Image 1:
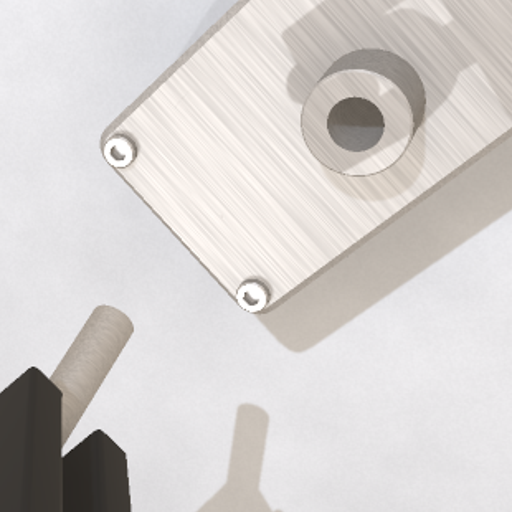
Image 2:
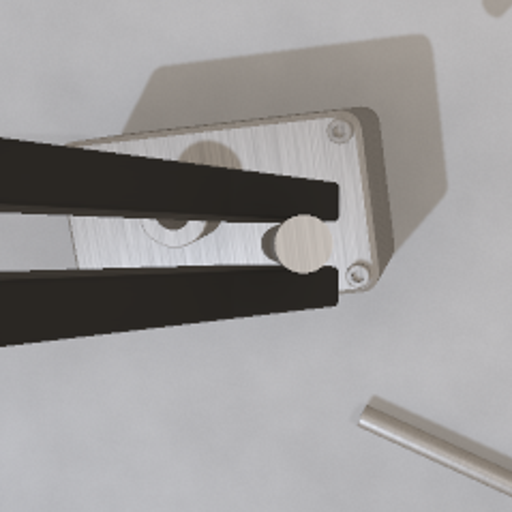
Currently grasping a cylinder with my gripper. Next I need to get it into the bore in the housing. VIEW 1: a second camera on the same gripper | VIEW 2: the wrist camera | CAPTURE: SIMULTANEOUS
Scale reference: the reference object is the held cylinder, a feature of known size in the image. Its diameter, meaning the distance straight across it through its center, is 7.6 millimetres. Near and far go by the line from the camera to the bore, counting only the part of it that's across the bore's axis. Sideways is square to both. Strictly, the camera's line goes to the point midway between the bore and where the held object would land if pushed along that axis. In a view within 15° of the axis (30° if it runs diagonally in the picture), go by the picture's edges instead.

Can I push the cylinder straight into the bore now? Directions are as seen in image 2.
No. Tilt the cylinder's tail end 21.2° to the far side, pivoting on its tip. Shift the cylinder 18.3 mm toward the top of the picture and 34.8 mm to the far side. Then guide it straight in.
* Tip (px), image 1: x=113, y=321
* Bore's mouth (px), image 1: x=355, y=124
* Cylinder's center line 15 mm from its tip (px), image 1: x=71, y=387
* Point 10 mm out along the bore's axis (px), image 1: x=343, y=143
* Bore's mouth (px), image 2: x=172, y=211
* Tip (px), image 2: x=279, y=243
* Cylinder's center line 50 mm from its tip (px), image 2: x=295, y=243
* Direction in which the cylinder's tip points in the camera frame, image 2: [-0.20, 0.04, 0.98]
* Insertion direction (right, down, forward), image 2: [0.11, -0.16, 0.98]
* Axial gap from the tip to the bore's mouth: 38.7 mm
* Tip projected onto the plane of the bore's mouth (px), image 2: x=318, y=213
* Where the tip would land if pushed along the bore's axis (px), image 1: x=186, y=231
